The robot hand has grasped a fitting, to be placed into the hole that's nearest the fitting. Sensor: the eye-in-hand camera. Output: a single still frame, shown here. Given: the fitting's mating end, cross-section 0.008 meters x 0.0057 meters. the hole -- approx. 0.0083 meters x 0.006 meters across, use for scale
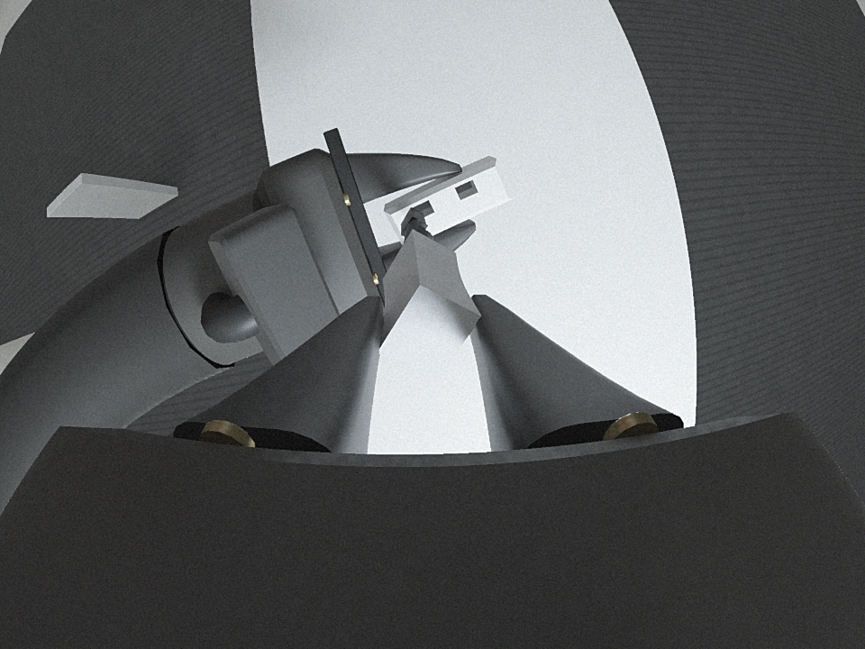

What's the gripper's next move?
Turn the fitting 33.4 degrees clockwise, as seen from its rear end. Shift the fitting 0.0048 m right and 0.0013 m up in the image. Then slide it straight in.

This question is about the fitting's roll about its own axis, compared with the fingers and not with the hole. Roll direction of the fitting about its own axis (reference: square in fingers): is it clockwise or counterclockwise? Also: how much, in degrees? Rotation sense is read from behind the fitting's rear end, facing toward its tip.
clockwise, 31.6 degrees
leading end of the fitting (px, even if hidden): (412, 218)
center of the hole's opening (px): (422, 210)
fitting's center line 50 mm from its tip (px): (418, 266)
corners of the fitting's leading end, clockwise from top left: (410, 207), (423, 213), (413, 229), (401, 223)
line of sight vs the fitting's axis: 14.9 degrees
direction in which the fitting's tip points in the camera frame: [-0.09, -0.52, 0.85]
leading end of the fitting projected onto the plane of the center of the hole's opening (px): (411, 213)
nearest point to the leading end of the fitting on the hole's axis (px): (424, 215)
